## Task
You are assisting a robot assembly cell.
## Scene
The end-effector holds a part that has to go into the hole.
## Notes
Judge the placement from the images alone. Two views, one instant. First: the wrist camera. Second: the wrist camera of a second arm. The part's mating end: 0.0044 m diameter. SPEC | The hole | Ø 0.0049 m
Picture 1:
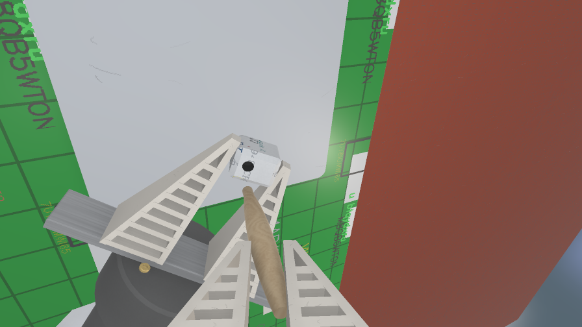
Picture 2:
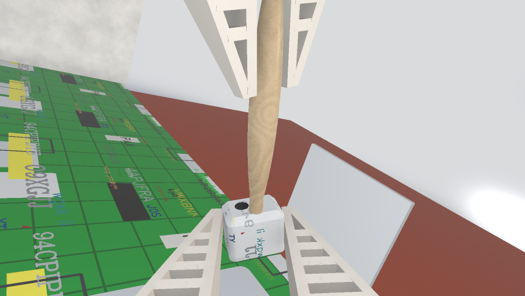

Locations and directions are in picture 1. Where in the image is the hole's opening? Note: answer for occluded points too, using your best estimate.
(248, 166)

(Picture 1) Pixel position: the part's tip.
(247, 190)

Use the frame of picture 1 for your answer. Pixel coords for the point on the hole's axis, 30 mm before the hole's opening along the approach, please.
(249, 206)

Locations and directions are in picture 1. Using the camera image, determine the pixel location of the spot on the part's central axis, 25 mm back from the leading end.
(257, 225)

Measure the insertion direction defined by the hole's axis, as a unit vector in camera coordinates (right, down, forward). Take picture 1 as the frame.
[-0.12, -0.45, 0.89]

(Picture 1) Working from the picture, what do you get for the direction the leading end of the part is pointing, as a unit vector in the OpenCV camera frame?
[-0.25, -0.44, 0.86]

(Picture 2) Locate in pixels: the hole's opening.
(241, 205)

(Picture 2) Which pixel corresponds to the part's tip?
(255, 211)

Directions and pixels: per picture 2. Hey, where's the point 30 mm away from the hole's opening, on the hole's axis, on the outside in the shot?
(236, 122)

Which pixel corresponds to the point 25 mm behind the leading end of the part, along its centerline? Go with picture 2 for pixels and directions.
(261, 134)

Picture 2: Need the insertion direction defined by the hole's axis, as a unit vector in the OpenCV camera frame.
[0.03, 0.93, 0.38]

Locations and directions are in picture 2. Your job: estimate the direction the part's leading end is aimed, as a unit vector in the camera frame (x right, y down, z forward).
[-0.08, 0.95, 0.30]

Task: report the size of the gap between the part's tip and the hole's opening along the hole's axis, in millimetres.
3

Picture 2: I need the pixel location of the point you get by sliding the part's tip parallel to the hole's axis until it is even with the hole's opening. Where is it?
(256, 219)

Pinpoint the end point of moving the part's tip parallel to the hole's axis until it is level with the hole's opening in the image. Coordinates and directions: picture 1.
(247, 186)

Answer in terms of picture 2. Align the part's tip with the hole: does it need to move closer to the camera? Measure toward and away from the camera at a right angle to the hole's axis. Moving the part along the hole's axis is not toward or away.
no

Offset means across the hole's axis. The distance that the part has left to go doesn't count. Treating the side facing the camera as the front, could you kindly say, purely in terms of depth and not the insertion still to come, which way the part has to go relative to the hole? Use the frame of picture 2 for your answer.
Toward the back

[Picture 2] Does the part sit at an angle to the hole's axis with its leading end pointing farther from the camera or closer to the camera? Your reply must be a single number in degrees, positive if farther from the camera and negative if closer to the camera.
-4

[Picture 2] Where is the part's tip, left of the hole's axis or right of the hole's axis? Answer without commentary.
right

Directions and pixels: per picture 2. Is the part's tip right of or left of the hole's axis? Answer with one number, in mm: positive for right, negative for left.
4

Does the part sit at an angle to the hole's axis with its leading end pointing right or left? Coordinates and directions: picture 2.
left

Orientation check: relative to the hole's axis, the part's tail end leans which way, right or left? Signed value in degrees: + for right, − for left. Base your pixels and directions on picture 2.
7
